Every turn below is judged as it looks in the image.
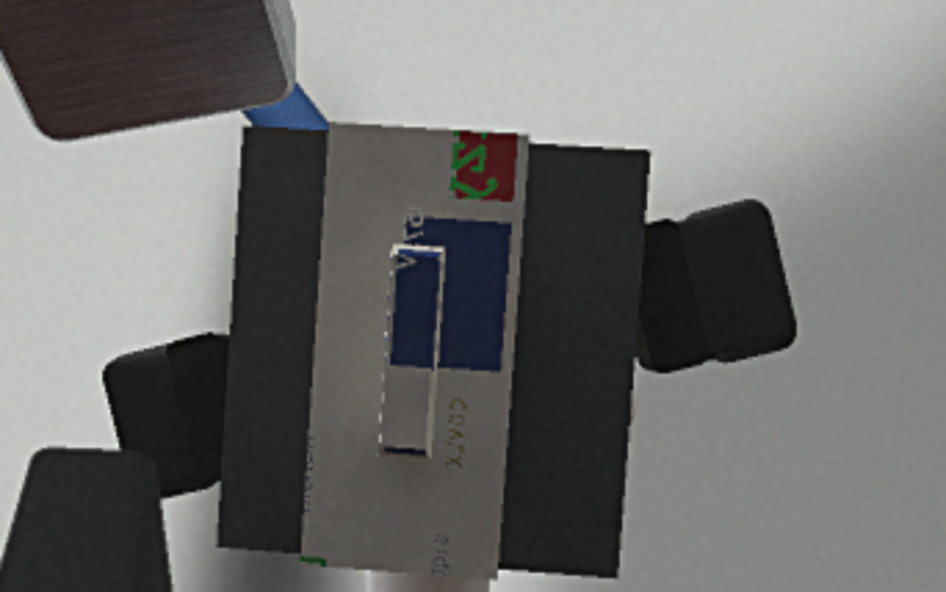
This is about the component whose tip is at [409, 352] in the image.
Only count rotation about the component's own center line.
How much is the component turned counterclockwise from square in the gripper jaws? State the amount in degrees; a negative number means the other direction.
-17.7
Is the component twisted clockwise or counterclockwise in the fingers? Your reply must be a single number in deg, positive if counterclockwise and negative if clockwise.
-17.7
